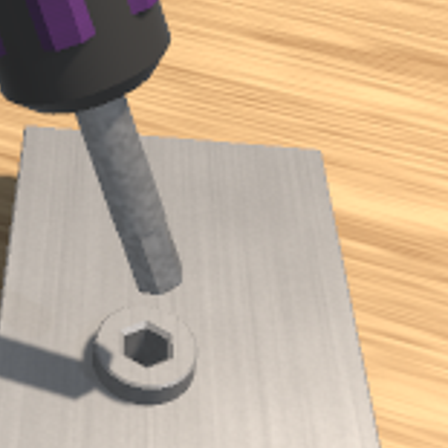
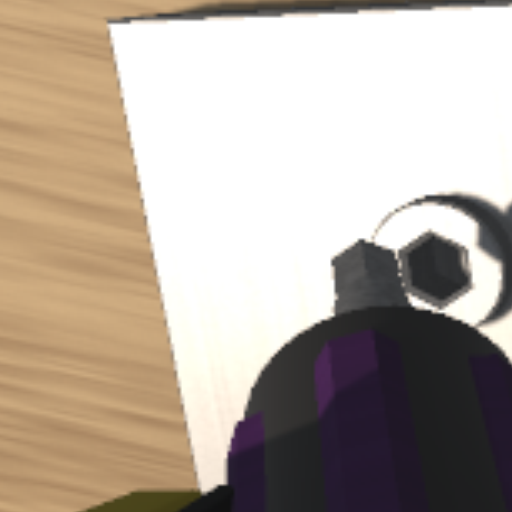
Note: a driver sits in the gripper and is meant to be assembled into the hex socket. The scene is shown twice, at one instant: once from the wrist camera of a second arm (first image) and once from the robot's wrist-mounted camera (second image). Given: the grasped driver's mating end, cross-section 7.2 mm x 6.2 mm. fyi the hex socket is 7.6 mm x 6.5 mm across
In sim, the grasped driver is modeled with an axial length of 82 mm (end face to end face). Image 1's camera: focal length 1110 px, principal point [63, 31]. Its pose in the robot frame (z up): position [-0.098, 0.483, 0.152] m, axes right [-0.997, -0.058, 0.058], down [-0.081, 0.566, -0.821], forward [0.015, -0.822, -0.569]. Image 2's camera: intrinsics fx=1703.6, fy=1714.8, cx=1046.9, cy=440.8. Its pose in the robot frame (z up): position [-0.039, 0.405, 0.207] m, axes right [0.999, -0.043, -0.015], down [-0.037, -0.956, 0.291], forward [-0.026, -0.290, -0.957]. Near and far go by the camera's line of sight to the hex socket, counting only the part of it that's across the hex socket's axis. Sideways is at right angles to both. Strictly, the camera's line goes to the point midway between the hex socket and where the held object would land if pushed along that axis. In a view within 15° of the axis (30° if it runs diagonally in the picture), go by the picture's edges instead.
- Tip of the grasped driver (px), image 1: [161, 282]
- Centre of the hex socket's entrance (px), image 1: [146, 344]
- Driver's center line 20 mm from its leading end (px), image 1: [118, 159]
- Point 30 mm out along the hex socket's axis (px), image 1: [168, 198]
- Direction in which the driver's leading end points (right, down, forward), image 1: [0.32, 0.90, 0.30]
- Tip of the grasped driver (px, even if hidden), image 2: [366, 269]
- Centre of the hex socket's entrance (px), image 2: [435, 270]
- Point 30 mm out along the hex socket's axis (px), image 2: [324, 331]
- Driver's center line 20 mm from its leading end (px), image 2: [380, 354]
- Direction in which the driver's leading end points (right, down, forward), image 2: [-0.38, -0.48, 0.79]
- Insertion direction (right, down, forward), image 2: [0.01, -0.29, 0.96]
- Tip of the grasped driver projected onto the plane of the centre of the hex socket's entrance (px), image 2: [427, 239]
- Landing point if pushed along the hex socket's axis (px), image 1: [149, 363]
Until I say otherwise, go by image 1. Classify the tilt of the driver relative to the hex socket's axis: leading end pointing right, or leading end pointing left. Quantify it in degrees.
24° right
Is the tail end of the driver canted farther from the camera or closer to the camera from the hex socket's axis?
Farther
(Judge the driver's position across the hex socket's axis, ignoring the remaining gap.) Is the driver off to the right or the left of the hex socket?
It's off to the right.
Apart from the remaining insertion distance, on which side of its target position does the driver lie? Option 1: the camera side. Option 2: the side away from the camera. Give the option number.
1
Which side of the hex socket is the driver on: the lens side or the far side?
the lens side
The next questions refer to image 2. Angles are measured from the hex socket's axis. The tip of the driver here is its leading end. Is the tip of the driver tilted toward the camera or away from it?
away
